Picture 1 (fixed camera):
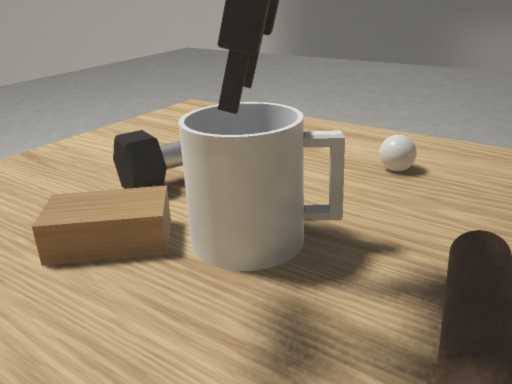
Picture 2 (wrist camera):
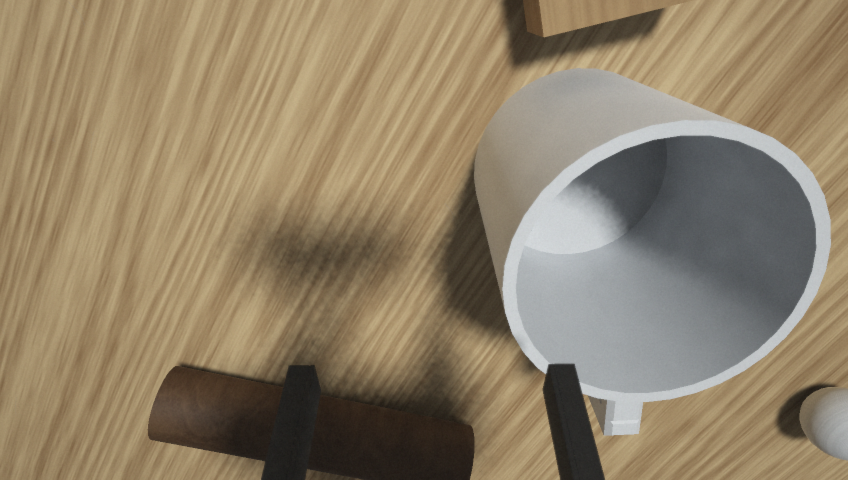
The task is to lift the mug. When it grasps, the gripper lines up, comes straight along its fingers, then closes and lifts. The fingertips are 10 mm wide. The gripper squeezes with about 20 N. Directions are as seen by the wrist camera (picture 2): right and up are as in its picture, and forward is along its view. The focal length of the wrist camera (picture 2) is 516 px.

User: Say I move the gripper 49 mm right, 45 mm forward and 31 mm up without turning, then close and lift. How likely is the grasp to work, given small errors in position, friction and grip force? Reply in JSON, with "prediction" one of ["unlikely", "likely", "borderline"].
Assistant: {"prediction": "unlikely"}

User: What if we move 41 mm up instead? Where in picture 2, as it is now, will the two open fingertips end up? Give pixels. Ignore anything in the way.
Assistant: [318, 193] and [544, 191]

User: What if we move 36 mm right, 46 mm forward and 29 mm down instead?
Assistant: [463, 432] and [624, 431]
